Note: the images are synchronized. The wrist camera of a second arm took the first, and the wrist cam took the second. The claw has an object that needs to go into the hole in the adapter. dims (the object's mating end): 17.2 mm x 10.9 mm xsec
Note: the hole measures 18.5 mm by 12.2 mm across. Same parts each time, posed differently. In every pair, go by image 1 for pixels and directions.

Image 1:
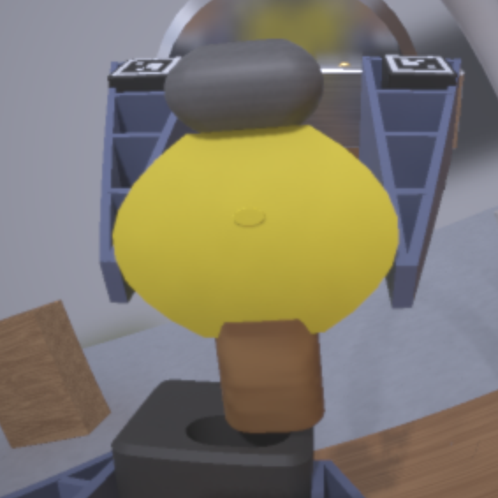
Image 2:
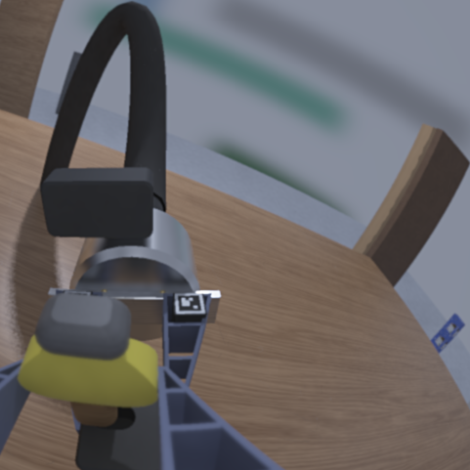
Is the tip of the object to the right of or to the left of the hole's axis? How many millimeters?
6.6 mm right

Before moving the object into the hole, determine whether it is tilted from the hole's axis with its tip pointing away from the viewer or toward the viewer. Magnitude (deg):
2° away

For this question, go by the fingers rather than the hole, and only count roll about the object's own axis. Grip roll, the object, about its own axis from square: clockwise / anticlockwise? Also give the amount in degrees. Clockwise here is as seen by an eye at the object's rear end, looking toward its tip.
0°

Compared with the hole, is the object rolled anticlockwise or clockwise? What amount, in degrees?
0°

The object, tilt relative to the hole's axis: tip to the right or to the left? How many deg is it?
4° right

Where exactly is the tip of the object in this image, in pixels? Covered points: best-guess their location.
(275, 417)

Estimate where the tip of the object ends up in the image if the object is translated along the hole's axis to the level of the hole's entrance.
(275, 430)

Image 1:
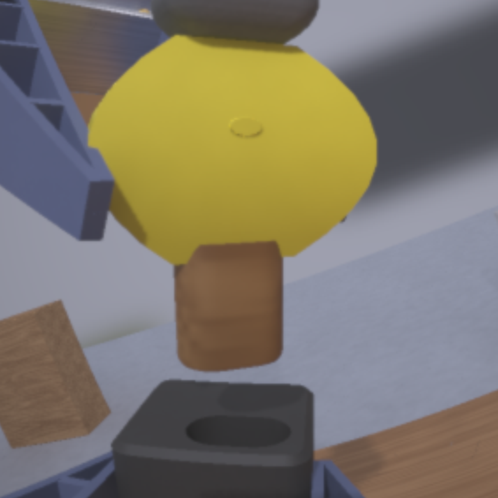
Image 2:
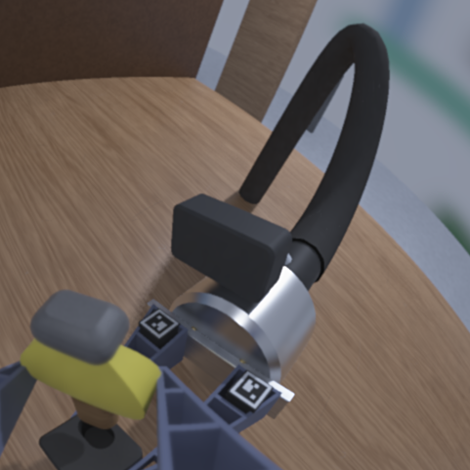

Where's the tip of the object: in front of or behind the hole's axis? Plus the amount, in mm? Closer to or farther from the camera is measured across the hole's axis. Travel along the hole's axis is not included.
3.6 mm in front

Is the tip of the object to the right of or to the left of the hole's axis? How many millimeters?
0.6 mm left

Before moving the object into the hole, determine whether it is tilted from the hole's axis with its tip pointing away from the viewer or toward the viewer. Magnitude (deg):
4° away

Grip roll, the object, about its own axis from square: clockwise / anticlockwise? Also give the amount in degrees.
19° clockwise

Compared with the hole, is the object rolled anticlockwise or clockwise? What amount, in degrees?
27° anticlockwise

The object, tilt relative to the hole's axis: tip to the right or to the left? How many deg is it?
0°

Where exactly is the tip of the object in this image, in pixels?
(230, 356)

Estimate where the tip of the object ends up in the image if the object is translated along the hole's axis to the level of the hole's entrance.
(234, 439)

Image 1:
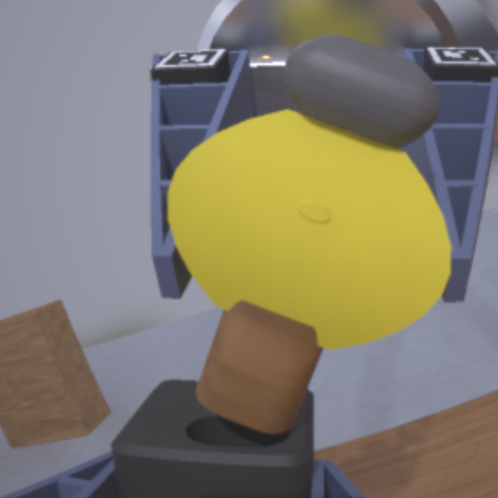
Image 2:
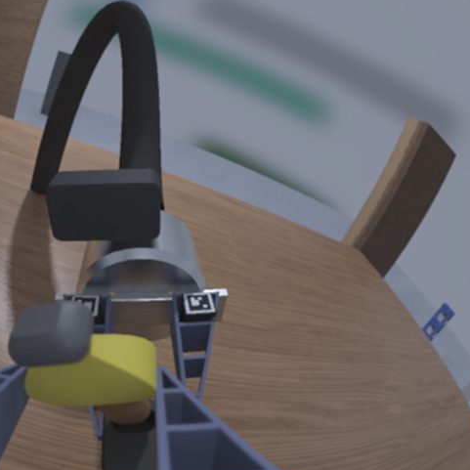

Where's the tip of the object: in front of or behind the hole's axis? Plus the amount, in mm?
2.0 mm in front

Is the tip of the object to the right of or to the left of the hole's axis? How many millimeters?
1.0 mm right

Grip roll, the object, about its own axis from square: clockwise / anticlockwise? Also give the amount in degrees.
0°

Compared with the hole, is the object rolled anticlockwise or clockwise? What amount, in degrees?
3° clockwise

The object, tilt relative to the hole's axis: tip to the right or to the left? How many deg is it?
20° left

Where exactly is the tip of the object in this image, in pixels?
(243, 410)

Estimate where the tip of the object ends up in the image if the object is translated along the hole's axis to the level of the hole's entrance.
(244, 435)

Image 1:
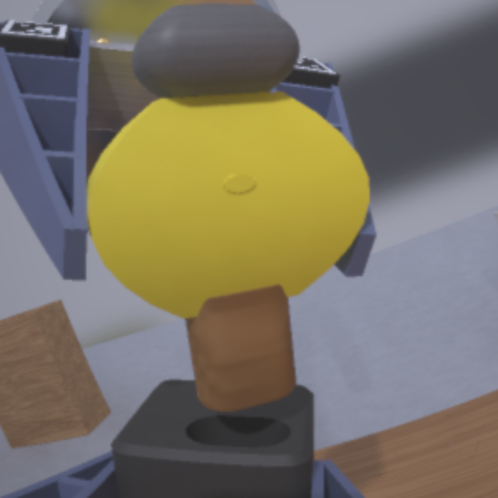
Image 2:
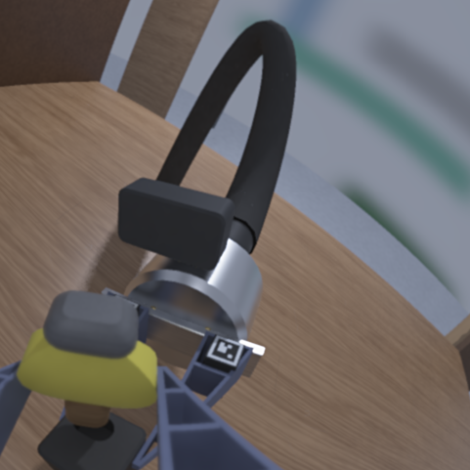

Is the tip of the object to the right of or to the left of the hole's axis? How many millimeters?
2.0 mm right

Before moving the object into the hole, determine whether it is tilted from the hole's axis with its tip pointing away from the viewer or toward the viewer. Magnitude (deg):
5° away

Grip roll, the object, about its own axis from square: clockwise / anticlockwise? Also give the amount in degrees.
0°

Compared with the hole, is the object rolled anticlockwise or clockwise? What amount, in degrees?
28° anticlockwise

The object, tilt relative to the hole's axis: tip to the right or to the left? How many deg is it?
5° right

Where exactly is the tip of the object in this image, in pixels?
(247, 392)

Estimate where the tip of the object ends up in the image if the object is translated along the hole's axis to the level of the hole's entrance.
(249, 431)
